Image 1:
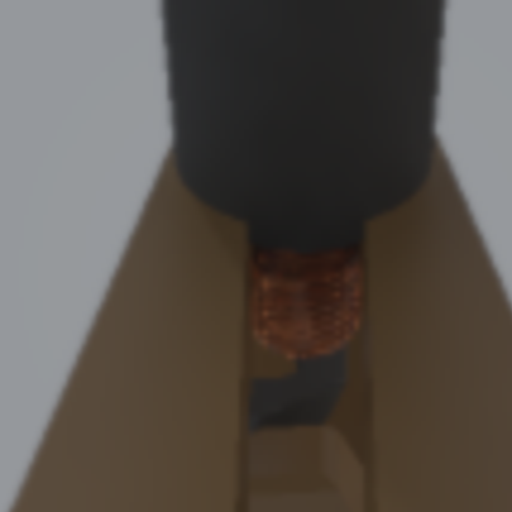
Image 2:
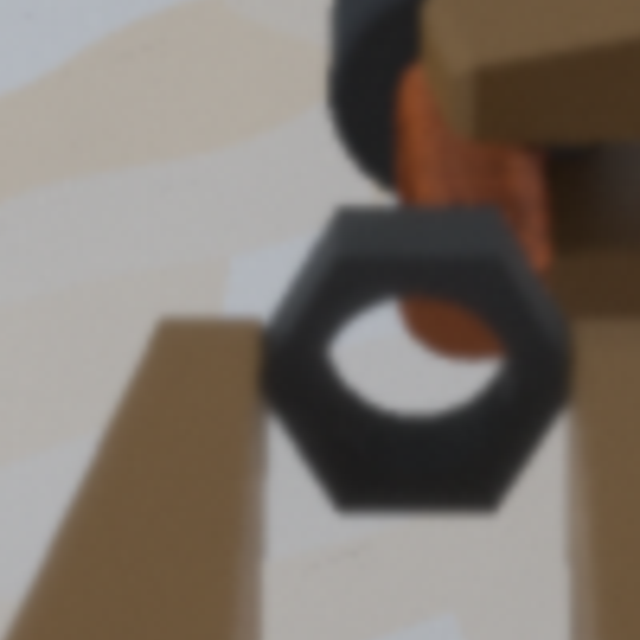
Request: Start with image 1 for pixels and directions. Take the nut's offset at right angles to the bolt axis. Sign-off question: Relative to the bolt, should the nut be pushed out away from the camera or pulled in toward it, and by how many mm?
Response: In toward the camera, 2.8 mm

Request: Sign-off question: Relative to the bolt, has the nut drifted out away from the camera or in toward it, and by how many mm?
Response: Out away from the camera, 2.8 mm

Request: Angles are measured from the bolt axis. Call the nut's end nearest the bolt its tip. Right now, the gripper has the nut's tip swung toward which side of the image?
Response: Right

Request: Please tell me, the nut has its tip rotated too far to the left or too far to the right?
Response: Too far to the right.

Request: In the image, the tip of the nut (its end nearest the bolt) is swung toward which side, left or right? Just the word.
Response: right

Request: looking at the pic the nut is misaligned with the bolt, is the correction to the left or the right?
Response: to the right

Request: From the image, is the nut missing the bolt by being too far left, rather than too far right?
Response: Yes
